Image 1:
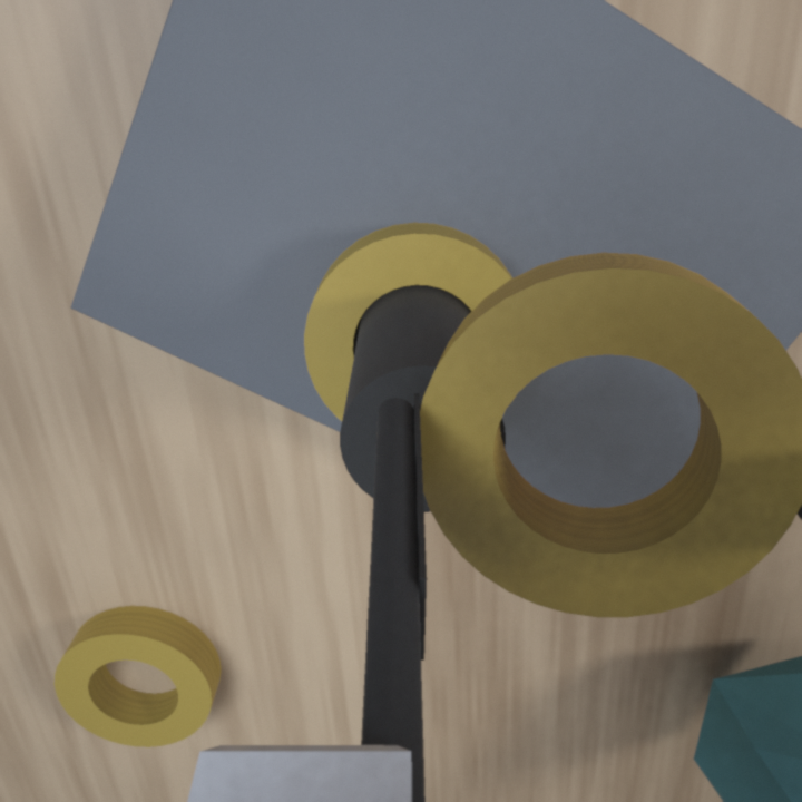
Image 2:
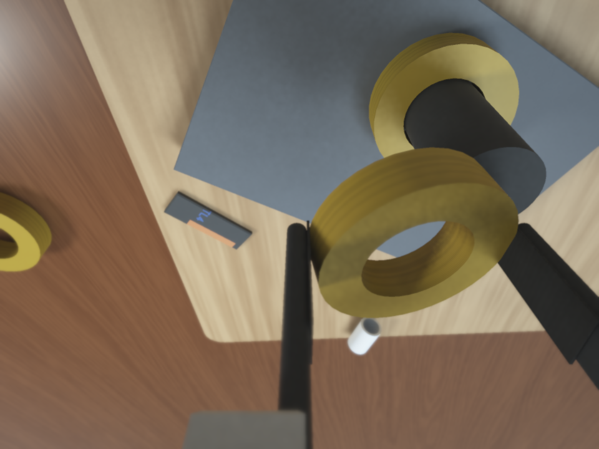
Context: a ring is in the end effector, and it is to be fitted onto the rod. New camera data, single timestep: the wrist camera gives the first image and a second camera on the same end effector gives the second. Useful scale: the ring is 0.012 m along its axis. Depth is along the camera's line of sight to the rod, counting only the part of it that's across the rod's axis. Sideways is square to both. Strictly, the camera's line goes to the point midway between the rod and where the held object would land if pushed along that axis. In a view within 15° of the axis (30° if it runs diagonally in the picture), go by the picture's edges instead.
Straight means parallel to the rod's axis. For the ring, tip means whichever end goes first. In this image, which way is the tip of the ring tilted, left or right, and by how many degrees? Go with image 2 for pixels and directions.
Left, 7 degrees

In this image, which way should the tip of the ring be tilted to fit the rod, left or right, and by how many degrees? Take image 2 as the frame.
Right, 7 degrees

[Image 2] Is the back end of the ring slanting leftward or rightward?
It slants rightward.

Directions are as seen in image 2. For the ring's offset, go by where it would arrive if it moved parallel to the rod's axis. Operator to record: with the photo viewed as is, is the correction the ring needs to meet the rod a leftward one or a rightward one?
Rightward

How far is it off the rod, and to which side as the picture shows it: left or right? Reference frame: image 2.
23.9 mm to the left

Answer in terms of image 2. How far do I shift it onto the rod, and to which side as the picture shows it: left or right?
23.9 mm to the right

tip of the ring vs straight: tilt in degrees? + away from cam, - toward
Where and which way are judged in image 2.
-9°

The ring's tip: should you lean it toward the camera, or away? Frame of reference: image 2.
away
